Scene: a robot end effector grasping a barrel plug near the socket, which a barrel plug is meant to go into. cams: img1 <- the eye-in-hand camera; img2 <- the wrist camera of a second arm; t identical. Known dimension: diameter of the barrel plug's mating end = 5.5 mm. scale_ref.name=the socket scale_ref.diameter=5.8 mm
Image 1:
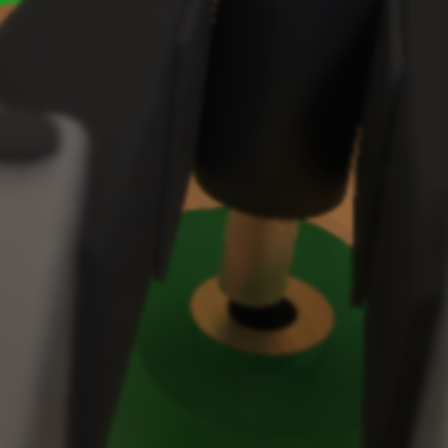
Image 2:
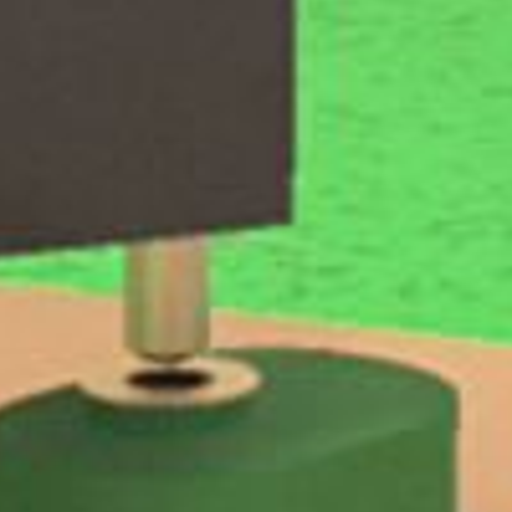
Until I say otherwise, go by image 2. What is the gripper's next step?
Move the barrel plug 1.2 mm to the near side. Then slide it straight in.
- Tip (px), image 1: (250, 293)
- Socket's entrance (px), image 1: (262, 310)
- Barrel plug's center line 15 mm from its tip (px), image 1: (277, 132)
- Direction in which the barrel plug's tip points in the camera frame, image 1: [-0.13, 0.92, 0.36]
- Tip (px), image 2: (166, 354)
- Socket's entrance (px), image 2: (169, 380)
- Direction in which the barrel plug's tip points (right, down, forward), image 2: [0.03, 0.92, 0.40]
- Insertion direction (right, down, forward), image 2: [0.02, 0.93, 0.37]
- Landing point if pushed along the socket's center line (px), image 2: (166, 375)
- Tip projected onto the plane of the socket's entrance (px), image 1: (248, 307)
